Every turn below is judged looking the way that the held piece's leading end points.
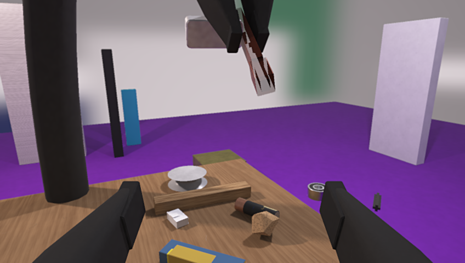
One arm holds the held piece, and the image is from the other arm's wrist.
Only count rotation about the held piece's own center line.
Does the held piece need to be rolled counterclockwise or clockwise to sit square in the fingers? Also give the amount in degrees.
counterclockwise, 17°
